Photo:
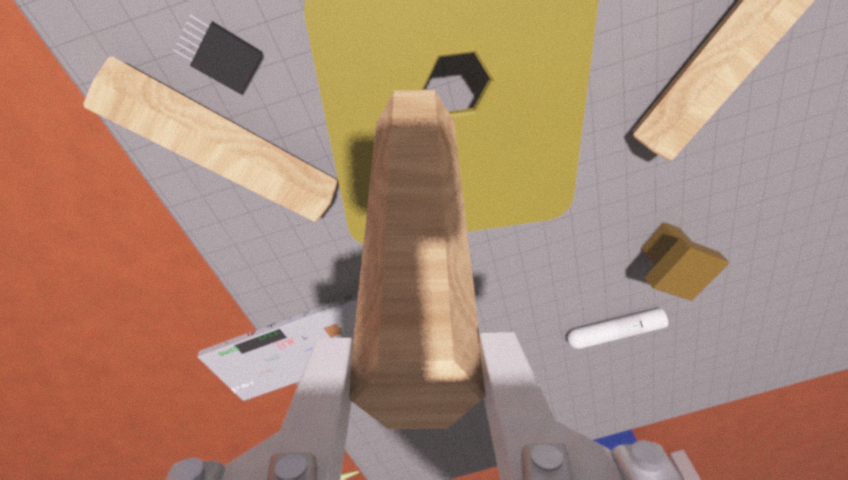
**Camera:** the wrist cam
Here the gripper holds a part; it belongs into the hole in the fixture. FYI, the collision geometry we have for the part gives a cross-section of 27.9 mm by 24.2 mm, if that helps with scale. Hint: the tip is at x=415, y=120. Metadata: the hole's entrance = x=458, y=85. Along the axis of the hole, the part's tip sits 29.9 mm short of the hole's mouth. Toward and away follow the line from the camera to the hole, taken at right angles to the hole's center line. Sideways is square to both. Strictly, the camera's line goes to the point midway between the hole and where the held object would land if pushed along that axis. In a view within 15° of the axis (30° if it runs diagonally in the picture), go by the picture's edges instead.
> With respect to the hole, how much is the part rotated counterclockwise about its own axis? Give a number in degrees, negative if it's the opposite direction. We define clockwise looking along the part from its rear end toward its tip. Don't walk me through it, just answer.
-3

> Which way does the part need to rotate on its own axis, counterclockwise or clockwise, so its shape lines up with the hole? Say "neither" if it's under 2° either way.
Counterclockwise

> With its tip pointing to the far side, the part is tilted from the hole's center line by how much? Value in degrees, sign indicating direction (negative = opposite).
-2

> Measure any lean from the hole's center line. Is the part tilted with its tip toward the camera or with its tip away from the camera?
It's tilted 2° with its tip toward the camera.

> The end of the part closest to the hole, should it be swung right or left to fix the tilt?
It should be swung left.

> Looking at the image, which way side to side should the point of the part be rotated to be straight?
Left

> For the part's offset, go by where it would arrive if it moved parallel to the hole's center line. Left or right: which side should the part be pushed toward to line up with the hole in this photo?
right

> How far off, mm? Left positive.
20.0 mm
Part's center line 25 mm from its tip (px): x=415, y=159
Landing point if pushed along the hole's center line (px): x=405, y=89
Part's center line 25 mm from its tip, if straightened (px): x=424, y=153
